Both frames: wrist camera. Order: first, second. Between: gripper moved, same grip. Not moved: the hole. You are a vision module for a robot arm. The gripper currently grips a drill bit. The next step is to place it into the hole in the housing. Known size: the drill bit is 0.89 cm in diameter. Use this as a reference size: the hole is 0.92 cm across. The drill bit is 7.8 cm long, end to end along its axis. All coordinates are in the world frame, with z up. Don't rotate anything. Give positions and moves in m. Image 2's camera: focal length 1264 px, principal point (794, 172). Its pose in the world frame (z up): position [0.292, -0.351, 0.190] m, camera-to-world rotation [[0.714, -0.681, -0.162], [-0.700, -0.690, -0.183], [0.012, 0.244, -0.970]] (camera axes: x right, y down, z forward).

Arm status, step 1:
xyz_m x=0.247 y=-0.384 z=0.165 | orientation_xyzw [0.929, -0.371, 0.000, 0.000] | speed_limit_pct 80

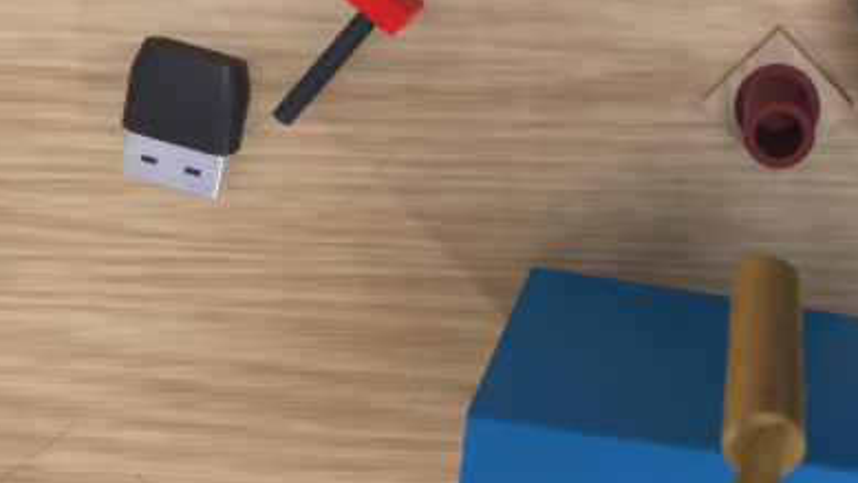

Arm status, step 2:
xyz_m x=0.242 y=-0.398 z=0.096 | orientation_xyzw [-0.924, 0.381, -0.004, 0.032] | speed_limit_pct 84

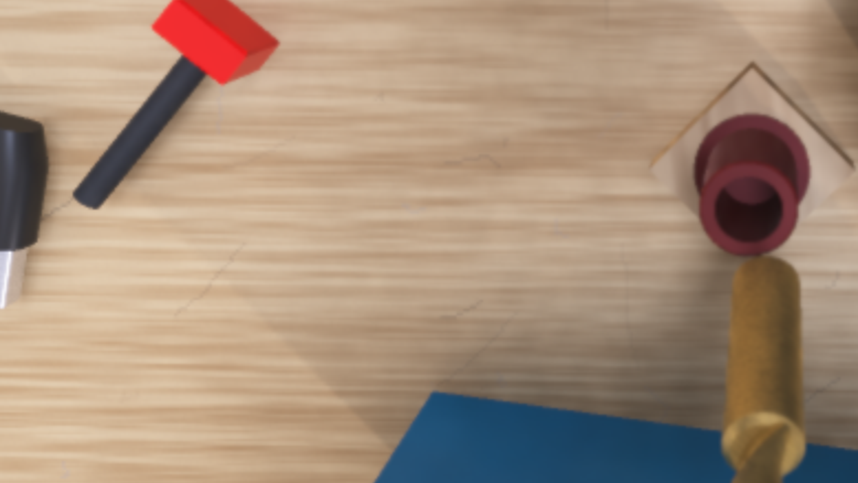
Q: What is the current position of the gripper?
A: x=0.242 y=-0.398 z=0.096
